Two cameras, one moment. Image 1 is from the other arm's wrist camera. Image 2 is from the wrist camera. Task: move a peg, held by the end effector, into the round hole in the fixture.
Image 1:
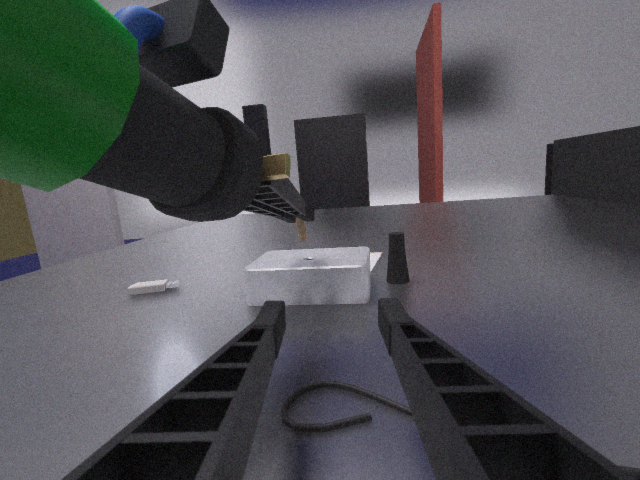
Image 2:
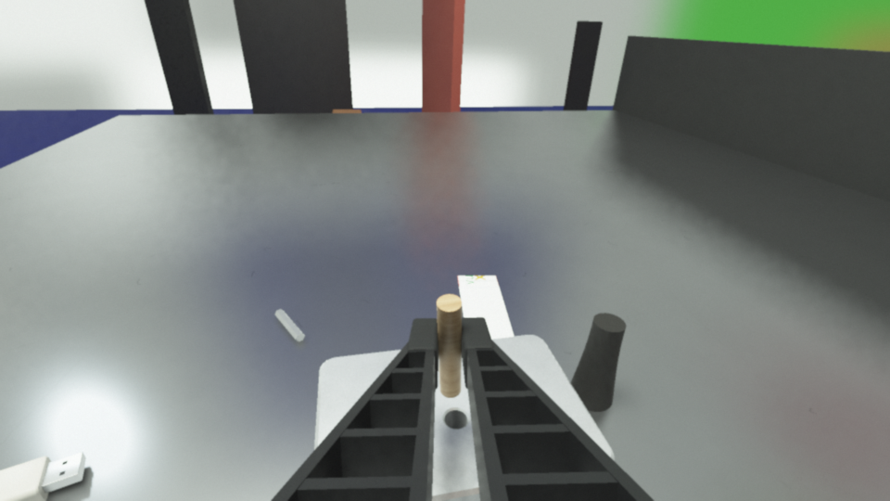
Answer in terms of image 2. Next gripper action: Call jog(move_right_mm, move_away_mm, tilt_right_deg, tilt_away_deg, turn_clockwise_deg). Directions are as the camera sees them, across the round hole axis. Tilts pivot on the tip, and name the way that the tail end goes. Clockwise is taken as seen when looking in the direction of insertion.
jog(2.8, 2.2, 2, 7, 0)
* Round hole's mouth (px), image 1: x=308, y=258
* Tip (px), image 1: x=303, y=240
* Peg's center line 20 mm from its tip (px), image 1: x=299, y=219
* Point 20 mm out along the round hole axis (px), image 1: x=307, y=238
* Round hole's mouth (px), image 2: x=456, y=418
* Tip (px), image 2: x=450, y=388
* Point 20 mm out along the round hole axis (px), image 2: x=458, y=382
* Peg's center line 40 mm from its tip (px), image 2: x=449, y=313
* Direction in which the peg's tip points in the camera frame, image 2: [0.02, 0.82, 0.58]
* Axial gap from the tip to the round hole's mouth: 18.5 mm
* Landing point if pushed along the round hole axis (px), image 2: x=448, y=422
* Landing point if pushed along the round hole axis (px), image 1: x=305, y=259
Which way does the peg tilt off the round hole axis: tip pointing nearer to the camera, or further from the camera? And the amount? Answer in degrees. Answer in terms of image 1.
Further, 5°
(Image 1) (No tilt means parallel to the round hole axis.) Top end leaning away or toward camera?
toward
